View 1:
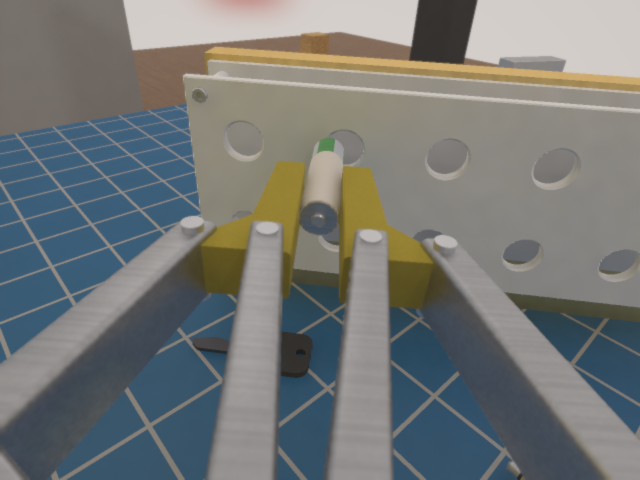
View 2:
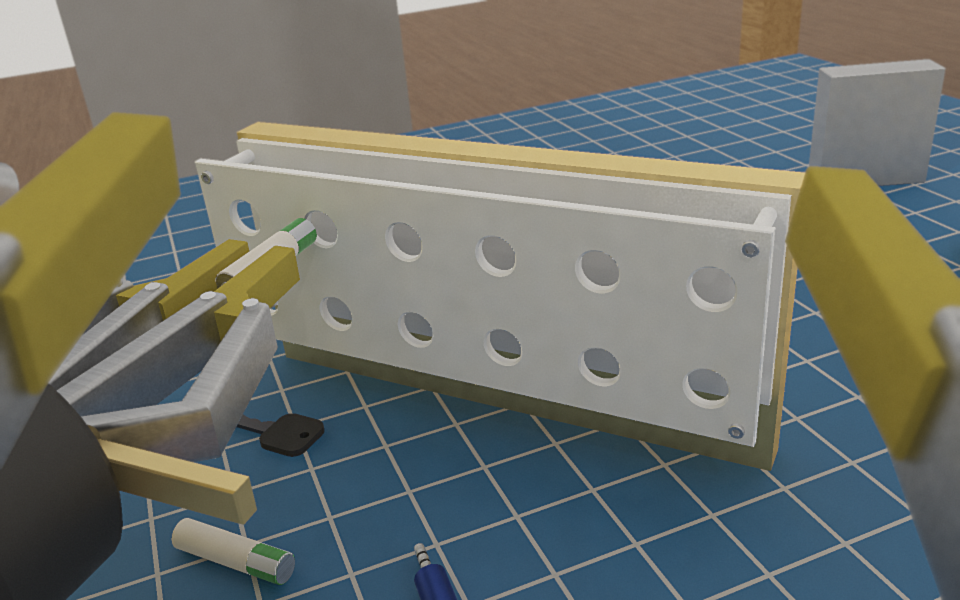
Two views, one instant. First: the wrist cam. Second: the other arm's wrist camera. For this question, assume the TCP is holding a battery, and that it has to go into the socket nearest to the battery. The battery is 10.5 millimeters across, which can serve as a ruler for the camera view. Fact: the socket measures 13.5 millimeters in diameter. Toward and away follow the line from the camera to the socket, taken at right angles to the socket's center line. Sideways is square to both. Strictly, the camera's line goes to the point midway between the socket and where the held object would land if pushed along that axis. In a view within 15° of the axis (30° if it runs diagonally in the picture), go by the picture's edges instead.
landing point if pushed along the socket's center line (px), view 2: (309, 227)
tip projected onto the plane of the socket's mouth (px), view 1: (329, 149)
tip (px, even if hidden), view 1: (328, 152)

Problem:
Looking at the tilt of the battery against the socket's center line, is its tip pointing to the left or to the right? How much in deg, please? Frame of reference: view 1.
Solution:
left, 2.5°

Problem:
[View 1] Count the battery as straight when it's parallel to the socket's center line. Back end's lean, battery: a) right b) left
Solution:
a
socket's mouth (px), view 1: (343, 150)
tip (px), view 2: (305, 230)
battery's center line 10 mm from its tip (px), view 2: (289, 242)
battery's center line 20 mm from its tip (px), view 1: (324, 177)
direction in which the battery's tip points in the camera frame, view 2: [0.41, -0.47, 0.78]
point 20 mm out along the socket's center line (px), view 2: (286, 252)
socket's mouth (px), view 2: (320, 229)
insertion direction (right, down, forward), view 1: [0.12, -0.55, 0.83]
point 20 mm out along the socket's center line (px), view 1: (338, 175)

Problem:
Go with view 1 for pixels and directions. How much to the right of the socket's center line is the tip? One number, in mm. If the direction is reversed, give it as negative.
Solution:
-4.8
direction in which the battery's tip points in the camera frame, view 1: [0.08, -0.56, 0.83]
